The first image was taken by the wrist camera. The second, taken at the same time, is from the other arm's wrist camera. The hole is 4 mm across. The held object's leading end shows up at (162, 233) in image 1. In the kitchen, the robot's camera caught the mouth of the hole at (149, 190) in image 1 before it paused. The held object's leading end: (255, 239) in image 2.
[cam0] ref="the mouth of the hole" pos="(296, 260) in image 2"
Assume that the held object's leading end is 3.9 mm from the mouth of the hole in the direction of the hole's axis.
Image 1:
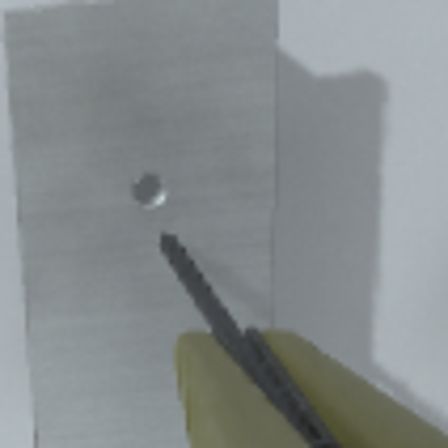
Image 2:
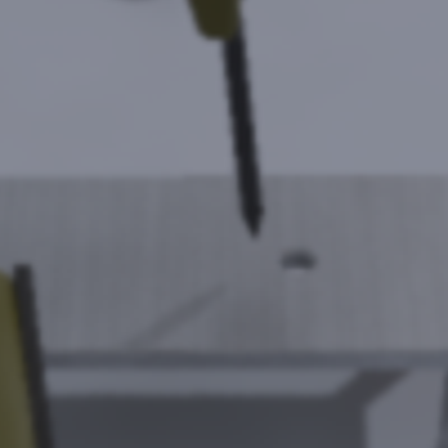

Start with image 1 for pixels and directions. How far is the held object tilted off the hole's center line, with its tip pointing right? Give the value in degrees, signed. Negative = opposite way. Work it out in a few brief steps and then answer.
Tip at (162, 233)
30 mm back along its center line: (222, 325)
If it were straight, that would be at (206, 301)
The difference has a component of 19.1 px right
At about 8.63 px/mm, that's 19.1 / 8.63 = 2.2 mm
Its rear end leans asin(2.2 / 30) = 4° that way, so its tip points left
Answer: -4
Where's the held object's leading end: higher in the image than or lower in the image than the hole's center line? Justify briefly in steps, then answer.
Tip at (162, 233), hole at (149, 190)
Gap along the axis ≈ 3.9 mm
Pushed straight in, it lands at (157, 226)
Its miss has a component of 36.0 px down in the image
Scale that way ≈ 7.12 px/mm
Offset = 36.0 / 7.12 = 5.1 mm
Answer: Lower
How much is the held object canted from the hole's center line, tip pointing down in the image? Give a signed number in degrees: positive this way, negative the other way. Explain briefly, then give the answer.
Tip at (162, 233)
30 mm back along its center line: (222, 325)
If it were straight, that would be at (206, 301)
The difference has a component of 24.6 px down in the image
At about 8.32 px/mm, that's 24.6 / 8.32 = 3.0 mm
Its rear end leans asin(3.0 / 30) = 6° that way, so its tip points up in the image
Answer: -6
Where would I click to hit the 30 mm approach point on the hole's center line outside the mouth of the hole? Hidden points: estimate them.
(190, 249)
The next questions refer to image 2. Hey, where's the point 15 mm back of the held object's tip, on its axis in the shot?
(244, 142)
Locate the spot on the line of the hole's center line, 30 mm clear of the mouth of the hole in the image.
(305, 49)
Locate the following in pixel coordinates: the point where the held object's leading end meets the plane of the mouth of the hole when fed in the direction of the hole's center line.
(254, 265)
